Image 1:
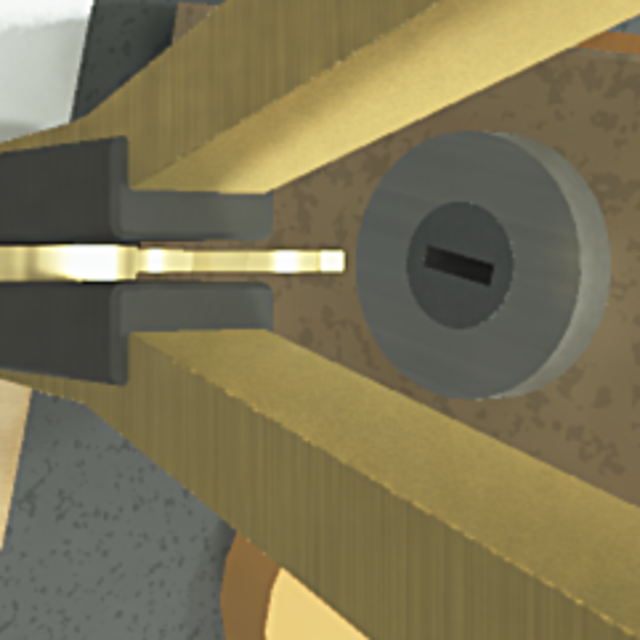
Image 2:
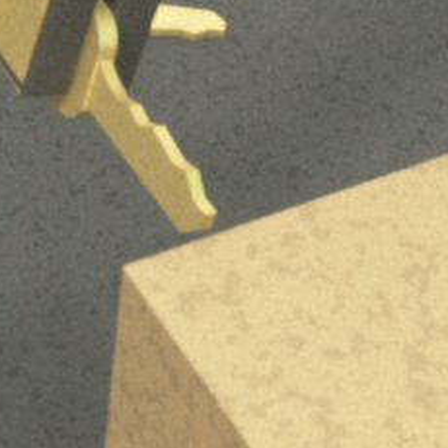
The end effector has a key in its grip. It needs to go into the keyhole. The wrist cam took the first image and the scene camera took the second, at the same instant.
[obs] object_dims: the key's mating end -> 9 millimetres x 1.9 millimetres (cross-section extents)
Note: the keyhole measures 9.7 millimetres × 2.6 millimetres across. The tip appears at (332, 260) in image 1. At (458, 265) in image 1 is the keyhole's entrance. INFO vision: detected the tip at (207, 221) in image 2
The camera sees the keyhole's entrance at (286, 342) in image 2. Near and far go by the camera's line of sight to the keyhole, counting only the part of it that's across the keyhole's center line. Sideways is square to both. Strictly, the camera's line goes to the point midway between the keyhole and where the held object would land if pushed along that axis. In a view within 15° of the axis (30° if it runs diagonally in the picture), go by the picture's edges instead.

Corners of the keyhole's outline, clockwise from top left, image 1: (427, 244), (495, 264), (490, 286), (423, 265)
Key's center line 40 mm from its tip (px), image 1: (21, 260)
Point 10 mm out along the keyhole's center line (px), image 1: (396, 265)
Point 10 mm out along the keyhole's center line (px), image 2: (244, 287)
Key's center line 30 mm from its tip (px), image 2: (102, 84)
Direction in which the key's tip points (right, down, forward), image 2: [0.48, 0.59, -0.65]
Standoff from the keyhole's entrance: 21.3 mm
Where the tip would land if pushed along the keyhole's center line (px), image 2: (293, 333)
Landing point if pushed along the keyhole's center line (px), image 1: (468, 260)

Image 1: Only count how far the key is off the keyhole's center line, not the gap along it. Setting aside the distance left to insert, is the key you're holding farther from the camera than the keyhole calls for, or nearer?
Nearer

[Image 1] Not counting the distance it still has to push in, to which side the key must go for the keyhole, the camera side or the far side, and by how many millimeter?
To the far side, 1.4 mm.

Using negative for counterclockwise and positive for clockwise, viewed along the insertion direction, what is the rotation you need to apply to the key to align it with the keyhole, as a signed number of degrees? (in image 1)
+12.3°

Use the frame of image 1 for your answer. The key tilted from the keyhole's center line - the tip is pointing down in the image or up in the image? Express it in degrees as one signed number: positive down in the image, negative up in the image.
0.0
